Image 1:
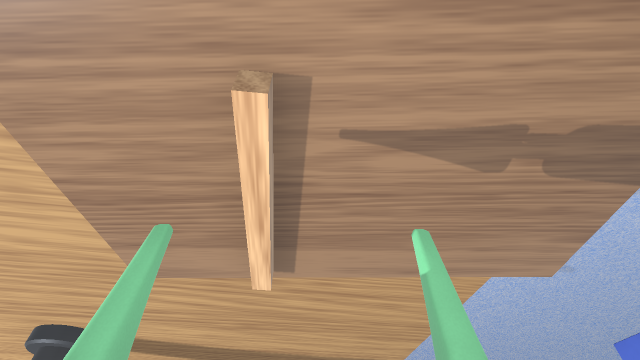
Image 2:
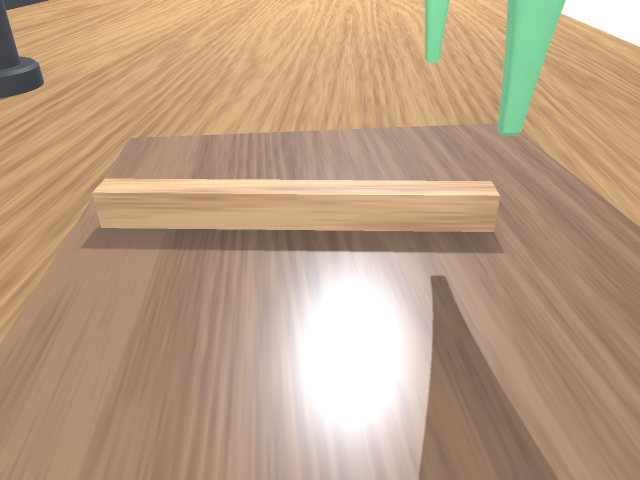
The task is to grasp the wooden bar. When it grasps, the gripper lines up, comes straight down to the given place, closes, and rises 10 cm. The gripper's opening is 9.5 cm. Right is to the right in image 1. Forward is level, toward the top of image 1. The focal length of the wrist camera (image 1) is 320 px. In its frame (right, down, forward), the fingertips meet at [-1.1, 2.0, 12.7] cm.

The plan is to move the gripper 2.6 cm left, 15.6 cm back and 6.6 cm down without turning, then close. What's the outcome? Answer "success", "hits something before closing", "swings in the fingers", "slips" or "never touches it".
success

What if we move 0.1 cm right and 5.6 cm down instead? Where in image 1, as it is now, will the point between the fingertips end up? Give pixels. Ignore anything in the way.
[301, 142]

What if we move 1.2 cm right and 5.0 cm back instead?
[322, 288]
